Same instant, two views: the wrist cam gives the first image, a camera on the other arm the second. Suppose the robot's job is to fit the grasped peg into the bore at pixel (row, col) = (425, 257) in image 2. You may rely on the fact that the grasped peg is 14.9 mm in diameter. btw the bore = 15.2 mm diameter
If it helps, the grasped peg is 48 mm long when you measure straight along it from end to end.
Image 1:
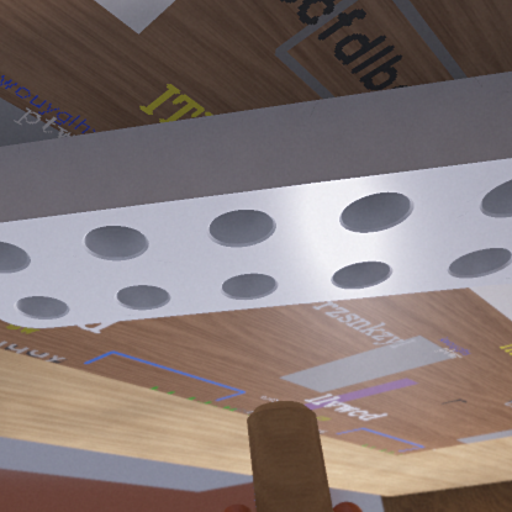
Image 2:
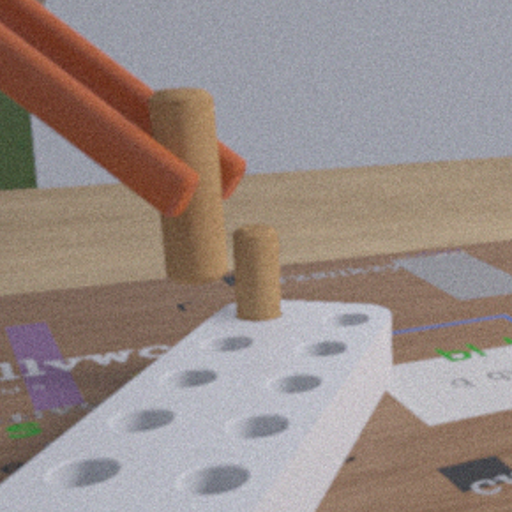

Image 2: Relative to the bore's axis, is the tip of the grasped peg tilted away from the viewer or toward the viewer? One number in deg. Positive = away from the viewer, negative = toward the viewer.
-1.0
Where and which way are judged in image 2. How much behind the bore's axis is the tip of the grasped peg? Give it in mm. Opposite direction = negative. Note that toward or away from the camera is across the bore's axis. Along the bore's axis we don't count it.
8.8
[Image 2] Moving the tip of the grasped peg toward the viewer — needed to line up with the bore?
yes
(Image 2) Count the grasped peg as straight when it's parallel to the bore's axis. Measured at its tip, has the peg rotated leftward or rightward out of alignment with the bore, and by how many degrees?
Rightward, 1.8°
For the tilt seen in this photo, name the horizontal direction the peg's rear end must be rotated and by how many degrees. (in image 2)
Right, 1.8°
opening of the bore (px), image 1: (248, 287)
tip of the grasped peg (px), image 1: (279, 408)
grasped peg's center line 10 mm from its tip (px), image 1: (286, 457)
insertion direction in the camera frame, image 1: [-0.02, -0.82, 0.57]
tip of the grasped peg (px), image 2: (197, 279)
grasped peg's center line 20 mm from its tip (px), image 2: (190, 202)
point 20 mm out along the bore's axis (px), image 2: (254, 352)
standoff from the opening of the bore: 37.6 mm
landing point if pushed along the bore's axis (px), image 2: (205, 417)
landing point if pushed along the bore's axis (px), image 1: (259, 259)
